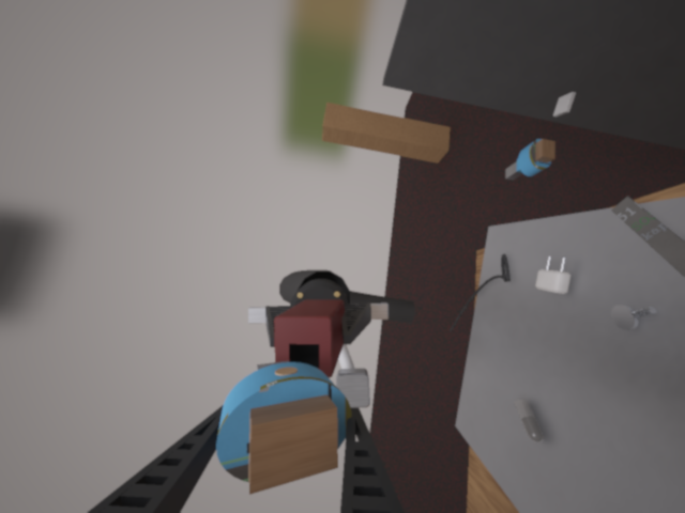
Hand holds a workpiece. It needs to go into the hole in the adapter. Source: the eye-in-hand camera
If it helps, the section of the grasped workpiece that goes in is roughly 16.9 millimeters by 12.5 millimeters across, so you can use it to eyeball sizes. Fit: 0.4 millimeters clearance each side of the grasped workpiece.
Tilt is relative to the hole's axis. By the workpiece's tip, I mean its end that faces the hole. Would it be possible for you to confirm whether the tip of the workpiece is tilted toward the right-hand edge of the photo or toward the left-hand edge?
It is tilted toward the left-hand edge.

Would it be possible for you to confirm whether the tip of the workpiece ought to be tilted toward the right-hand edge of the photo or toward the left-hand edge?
It ought to be tilted toward the right-hand edge.

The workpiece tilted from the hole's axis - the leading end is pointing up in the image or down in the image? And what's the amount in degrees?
Down, 6°

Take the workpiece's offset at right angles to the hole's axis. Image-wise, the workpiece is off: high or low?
Low

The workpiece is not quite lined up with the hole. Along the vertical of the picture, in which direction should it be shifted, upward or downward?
Upward

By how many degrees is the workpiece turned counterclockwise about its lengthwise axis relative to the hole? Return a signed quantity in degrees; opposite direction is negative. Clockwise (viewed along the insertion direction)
-1
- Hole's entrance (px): (304, 355)
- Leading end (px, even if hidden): (272, 373)
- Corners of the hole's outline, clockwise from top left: (288, 343), (319, 344), (319, 368), (289, 367)
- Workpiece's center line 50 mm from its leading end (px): (286, 416)
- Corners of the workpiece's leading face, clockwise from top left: (257, 364), (287, 360), (287, 382), (257, 387)
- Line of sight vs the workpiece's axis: 19°
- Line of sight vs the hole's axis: 26°
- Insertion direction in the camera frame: [0.13, 0.01, 0.99]
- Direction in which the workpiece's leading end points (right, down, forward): [-0.36, 0.12, 0.92]
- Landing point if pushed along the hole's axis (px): (275, 370)
